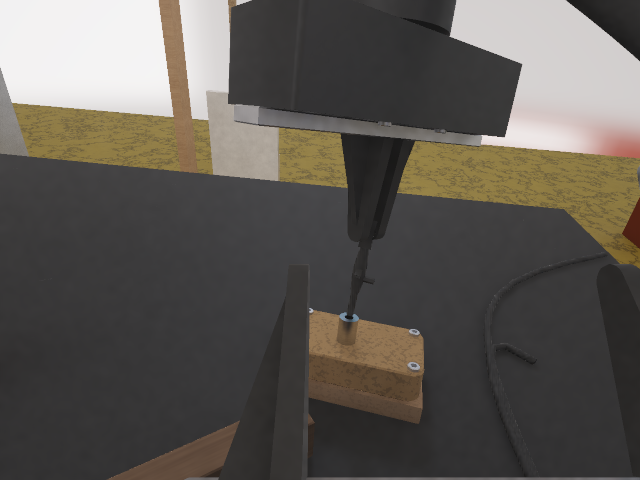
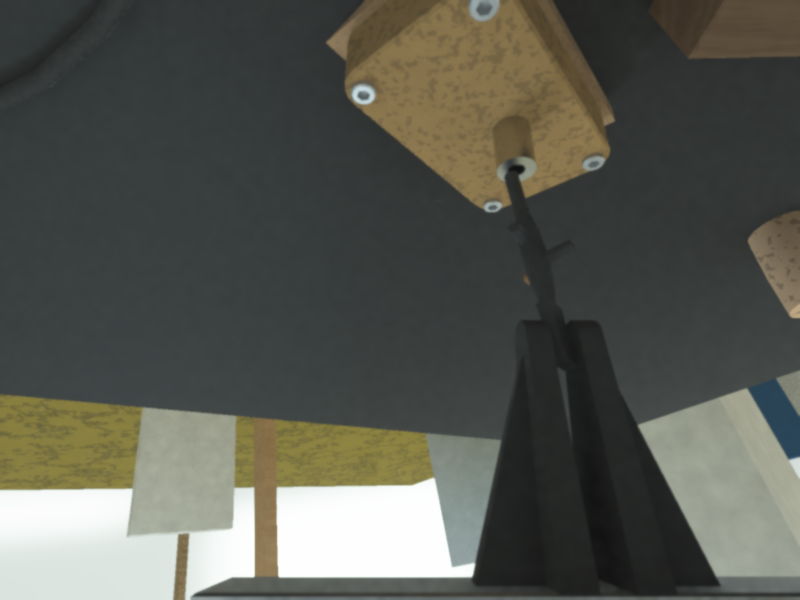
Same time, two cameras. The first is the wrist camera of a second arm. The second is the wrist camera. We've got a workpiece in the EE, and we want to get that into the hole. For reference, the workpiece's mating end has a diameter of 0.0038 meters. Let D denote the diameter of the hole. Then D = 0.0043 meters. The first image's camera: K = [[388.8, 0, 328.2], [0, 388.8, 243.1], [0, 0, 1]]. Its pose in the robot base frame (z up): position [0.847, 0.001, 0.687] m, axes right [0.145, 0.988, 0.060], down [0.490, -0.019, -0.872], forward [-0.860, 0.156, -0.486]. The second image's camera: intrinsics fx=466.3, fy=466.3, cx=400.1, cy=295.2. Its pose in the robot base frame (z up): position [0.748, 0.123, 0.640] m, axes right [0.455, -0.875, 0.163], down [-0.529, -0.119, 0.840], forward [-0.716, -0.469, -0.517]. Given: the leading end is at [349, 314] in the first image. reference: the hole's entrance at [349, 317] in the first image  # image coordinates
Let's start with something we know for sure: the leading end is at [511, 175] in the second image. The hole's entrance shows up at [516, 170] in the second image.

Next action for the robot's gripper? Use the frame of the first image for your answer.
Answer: Tilt the workpiece's back end 4° left and 9° away from the camera, pivoting on its leading end. Shift the workpiece 1.7 mm towards the camera. Then slide it straight in.
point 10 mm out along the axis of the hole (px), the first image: [351, 300]
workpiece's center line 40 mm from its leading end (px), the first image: [364, 248]
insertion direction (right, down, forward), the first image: [-0.11, 0.95, 0.30]
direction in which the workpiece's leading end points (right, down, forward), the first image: [-0.15, 0.88, 0.46]
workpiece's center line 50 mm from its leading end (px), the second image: [559, 344]
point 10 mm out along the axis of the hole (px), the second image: [520, 201]
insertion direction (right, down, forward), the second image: [-0.01, -0.91, 0.41]
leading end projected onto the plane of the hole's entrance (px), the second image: [510, 173]
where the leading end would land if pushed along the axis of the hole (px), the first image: [349, 315]
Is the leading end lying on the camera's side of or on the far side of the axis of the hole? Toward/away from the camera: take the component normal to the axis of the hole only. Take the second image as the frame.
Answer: far side
